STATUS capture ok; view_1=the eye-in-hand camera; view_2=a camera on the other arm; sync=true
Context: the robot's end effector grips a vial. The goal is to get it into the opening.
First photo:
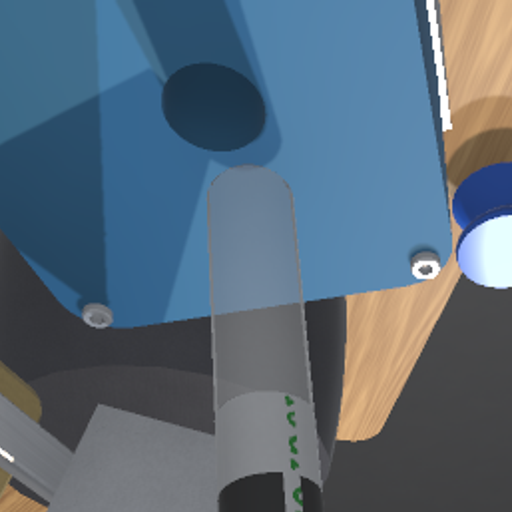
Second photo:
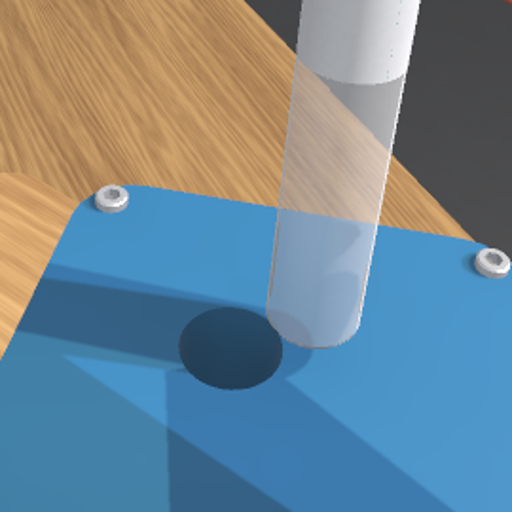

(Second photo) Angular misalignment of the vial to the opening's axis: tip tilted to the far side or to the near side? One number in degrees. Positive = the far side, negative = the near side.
-4.8
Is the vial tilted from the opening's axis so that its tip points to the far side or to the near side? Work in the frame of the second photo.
near side
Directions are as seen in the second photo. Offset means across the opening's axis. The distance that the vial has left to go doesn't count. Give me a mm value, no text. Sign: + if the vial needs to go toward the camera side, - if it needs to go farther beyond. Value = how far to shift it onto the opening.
1.6
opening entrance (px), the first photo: (213,109)
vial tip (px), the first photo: (250,196)
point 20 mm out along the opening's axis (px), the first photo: (206,212)
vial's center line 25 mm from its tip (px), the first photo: (258,323)
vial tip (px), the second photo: (312,318)
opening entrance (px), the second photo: (230,346)
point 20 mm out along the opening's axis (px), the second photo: (240,245)
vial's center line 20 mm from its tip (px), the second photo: (329,203)
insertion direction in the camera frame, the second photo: [-0.07, 0.82, 0.57]
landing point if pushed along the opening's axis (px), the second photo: (307,349)
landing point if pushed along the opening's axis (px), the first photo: (251,165)
